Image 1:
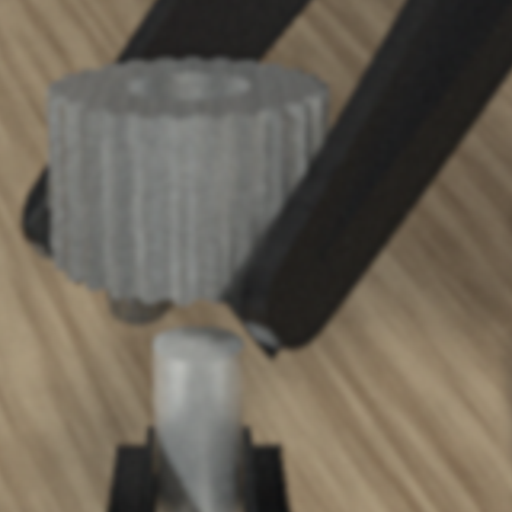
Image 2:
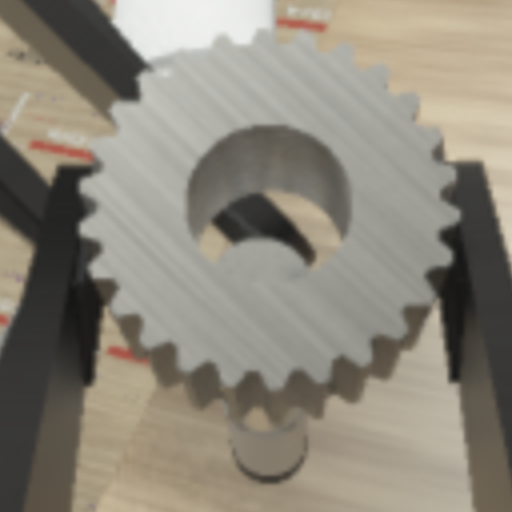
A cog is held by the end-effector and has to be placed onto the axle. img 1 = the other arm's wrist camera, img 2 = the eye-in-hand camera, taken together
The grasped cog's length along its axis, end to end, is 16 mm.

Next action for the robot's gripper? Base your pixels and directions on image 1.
It's lined up and straight, so guide it straight on.
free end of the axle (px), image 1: [198, 343]
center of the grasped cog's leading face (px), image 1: [189, 254]
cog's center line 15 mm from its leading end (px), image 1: [188, 99]
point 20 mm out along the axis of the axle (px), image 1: [196, 143]
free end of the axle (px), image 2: [259, 290]
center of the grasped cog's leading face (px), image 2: [270, 261]
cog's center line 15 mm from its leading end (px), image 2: [269, 208]
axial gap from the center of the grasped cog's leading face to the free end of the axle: 9.0 mm
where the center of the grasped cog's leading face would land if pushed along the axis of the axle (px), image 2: [271, 288]
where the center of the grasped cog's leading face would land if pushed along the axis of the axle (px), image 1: [190, 341]
